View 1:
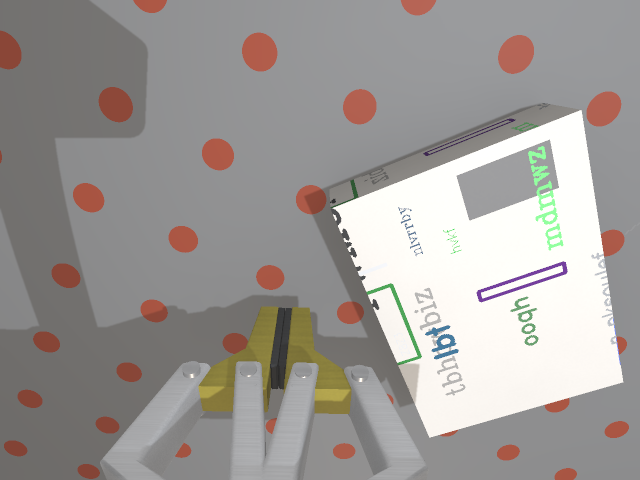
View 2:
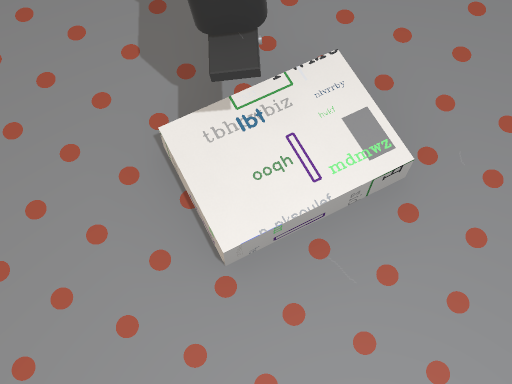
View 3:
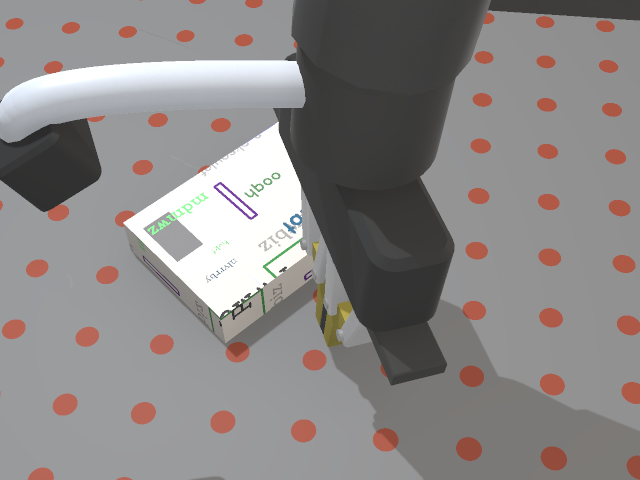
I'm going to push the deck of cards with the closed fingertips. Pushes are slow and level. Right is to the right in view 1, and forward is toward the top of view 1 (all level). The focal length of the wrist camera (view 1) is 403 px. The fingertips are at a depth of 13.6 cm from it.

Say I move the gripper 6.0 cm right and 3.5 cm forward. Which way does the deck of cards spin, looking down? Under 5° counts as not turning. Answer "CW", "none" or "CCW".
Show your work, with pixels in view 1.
The push goes from (285, 318) to (481, 221).
In view 1, it goes mostly right.
The center of mass is at (480, 288).
The push's line passes above the center of mass.
Pushing right, above the center of mass, turns it clockwise.
Answer: CW

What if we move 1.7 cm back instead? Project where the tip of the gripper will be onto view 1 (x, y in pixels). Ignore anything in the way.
(286, 357)

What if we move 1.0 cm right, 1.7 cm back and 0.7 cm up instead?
(314, 372)

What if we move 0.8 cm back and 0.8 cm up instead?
(284, 352)
